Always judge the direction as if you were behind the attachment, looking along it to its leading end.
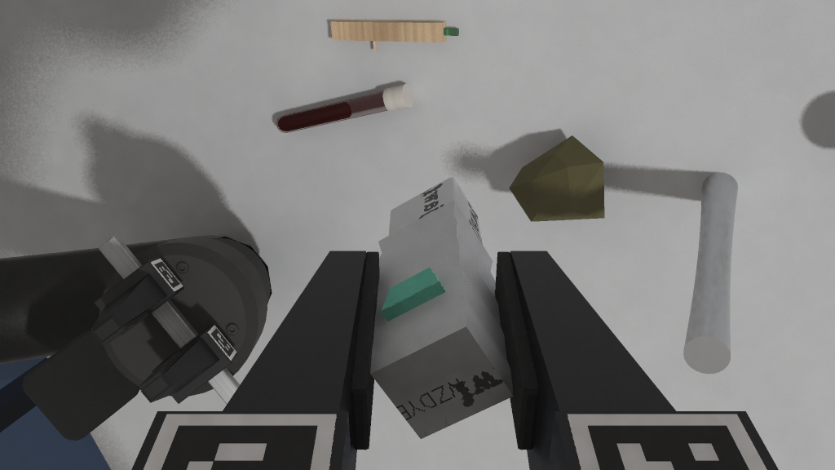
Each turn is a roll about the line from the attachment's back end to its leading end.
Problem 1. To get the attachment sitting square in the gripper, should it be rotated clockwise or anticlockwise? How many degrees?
clockwise, 30.9 deg

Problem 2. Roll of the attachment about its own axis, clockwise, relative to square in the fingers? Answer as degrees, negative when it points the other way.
-30.9
